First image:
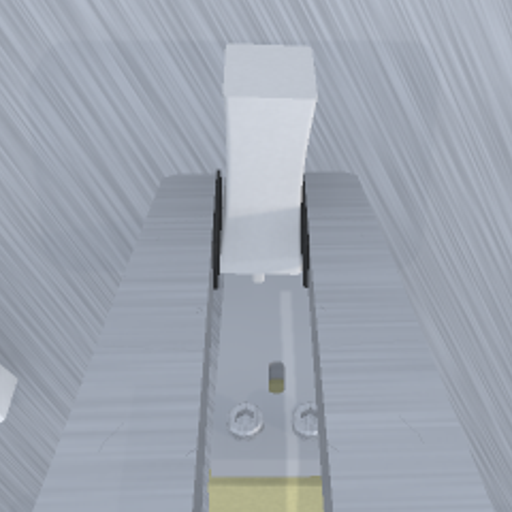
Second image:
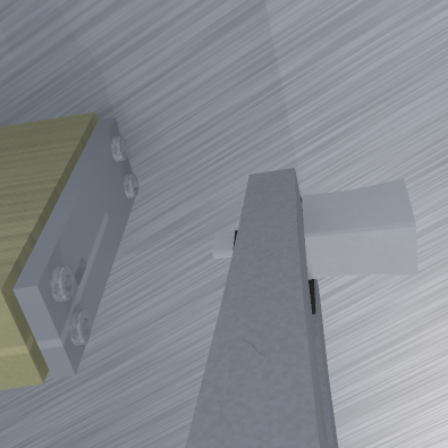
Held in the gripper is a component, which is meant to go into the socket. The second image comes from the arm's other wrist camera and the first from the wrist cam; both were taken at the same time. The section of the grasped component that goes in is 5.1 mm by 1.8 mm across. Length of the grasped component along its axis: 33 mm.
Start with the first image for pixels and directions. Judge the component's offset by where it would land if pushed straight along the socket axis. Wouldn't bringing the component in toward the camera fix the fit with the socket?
No

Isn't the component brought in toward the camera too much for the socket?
Yes

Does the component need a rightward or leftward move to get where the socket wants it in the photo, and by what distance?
Rightward, 2.7 mm

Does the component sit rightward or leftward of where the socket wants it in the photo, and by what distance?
Leftward, 2.7 mm

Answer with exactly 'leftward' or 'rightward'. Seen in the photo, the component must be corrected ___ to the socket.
rightward

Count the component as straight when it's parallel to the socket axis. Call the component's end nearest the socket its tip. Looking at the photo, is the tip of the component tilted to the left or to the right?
To the left.

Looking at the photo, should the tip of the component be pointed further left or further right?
It should be pointed further right.

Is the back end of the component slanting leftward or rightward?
It slants rightward.
